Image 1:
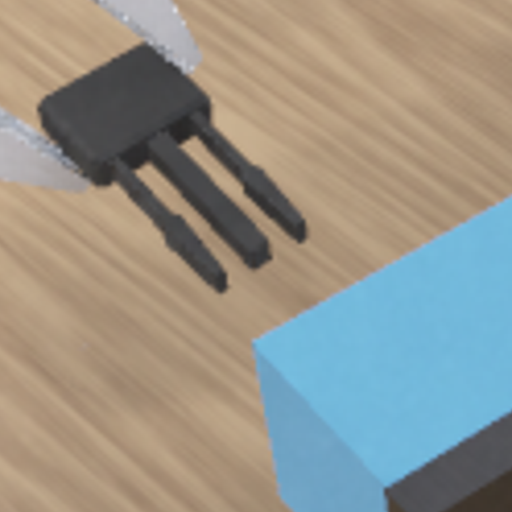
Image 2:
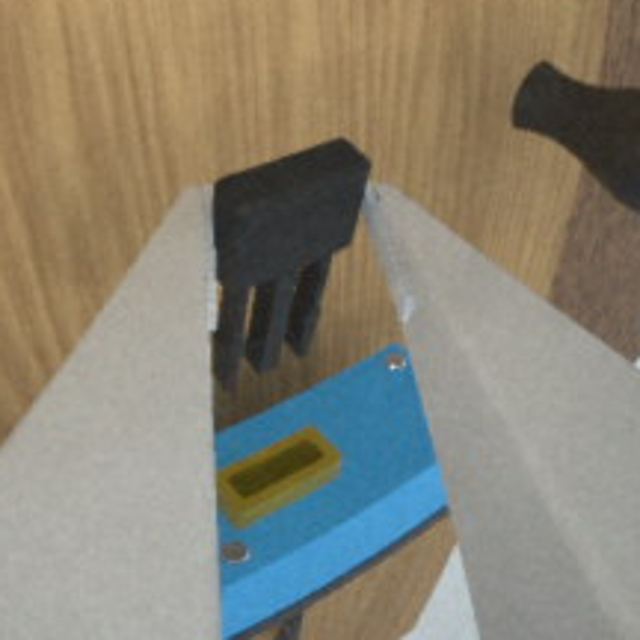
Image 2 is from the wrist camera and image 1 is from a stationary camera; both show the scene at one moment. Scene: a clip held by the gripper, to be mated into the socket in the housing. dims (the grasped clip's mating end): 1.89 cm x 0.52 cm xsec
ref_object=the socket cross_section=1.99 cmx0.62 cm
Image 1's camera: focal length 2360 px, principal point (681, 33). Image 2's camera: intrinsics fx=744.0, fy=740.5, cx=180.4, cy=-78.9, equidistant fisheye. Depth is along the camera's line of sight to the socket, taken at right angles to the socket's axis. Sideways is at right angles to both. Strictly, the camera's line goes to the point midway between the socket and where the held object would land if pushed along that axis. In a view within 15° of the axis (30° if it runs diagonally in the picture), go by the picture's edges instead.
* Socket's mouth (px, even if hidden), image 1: (361, 316)
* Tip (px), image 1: (262, 257)
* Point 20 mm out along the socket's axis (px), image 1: (288, 242)
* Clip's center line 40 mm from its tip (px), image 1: (121, 108)
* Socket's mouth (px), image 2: (277, 467)
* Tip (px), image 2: (259, 363)
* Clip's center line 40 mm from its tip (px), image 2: (289, 208)
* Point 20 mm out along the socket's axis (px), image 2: (287, 409)
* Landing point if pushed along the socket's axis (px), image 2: (249, 446)
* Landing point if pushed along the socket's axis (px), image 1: (357, 355)
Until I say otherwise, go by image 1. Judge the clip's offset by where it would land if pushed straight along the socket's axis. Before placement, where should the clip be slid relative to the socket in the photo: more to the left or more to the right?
It should be slid more to the right.
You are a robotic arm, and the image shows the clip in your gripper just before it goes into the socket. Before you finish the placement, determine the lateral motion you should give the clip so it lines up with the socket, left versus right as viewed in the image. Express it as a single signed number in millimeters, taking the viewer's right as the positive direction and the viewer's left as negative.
+4.4 mm
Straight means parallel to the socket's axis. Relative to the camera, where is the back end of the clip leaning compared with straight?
Toward the camera
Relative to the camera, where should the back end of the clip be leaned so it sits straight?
Away from the camera
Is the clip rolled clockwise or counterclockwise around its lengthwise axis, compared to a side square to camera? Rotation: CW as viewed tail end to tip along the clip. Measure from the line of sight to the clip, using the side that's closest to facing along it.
Counterclockwise
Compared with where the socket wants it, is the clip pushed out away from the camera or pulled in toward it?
Pushed out
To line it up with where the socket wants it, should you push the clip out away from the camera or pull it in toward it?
Pull in
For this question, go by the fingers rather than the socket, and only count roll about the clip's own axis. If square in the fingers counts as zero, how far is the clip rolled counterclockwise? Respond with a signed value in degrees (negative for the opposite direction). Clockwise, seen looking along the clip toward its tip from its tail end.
28
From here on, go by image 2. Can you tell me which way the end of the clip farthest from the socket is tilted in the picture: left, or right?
Right
